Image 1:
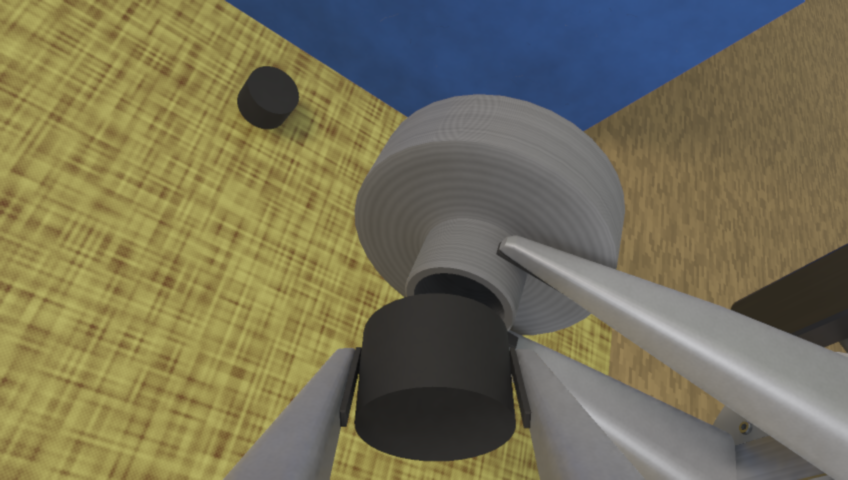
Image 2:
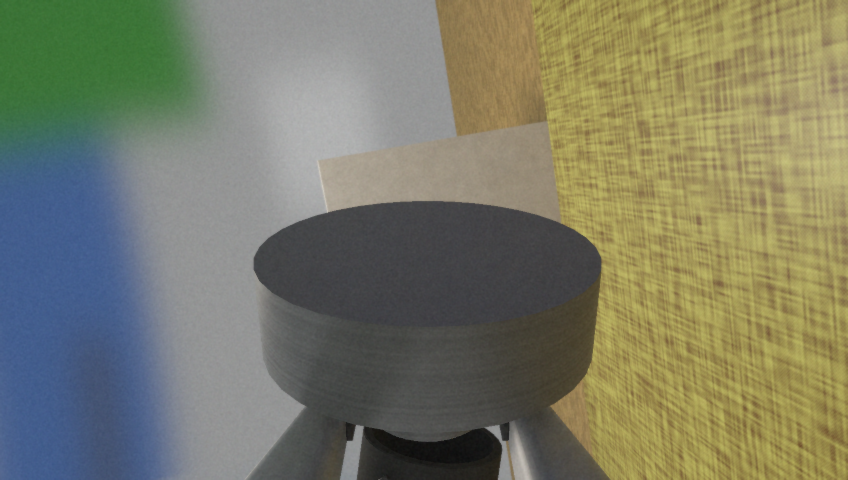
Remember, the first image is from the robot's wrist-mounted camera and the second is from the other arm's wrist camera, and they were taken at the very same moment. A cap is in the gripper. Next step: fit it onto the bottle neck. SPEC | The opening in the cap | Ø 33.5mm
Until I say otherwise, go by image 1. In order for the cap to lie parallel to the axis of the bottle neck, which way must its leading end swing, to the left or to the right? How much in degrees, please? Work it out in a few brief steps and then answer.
Leading end at [435, 337]
20 mm back along its center line: [435, 406]
If it were straight, that would be at [410, 402]
The difference has a component of 24.4 px to the right
At about 4.12 px/mm, that's 24.4 / 4.12 = 5.9 mm
Its back end leans asin(5.9 / 20) = 17° that way, so its leading end points to the left
Final answer: Right, 17°
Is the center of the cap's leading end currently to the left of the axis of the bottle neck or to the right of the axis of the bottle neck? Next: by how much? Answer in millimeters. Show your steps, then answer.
Leading end at [435, 337], bottle neck at [458, 305]
Gap along the axis ≈ 12.0 mm
Pushed straight on, it lands at [448, 303]
Its miss has a component of 10.2 px to the left
Scale that way ≈ 3.61 px/mm
Offset = 10.2 / 3.61 = 2.8 mm
Final answer: Left, 2.8 mm
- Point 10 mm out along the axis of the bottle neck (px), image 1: [447, 334]
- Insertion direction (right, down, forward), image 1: [0.31, -0.69, 0.65]
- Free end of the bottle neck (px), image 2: [427, 403]
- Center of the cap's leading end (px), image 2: [432, 435]
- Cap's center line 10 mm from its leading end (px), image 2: [428, 470]
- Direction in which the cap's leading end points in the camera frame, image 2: [0.13, -0.99, -0.08]
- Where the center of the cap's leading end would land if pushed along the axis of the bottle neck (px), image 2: [433, 398]
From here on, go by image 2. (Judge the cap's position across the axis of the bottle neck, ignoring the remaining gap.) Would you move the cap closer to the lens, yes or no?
Yes
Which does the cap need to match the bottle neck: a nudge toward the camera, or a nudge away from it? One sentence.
It needs a nudge toward the camera.
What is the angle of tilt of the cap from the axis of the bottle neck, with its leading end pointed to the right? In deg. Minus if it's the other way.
8
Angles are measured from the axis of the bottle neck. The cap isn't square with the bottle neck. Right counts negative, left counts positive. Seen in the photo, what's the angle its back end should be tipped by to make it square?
-8°
